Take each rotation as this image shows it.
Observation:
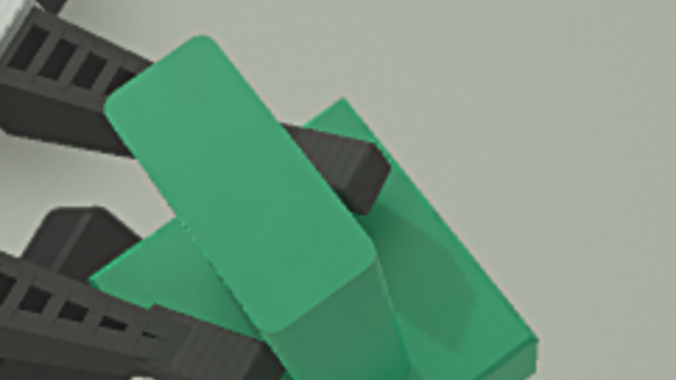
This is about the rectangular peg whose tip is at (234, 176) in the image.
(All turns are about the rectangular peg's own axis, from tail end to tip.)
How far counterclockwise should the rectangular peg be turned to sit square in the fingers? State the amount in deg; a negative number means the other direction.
28

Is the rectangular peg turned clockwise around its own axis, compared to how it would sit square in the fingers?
yes
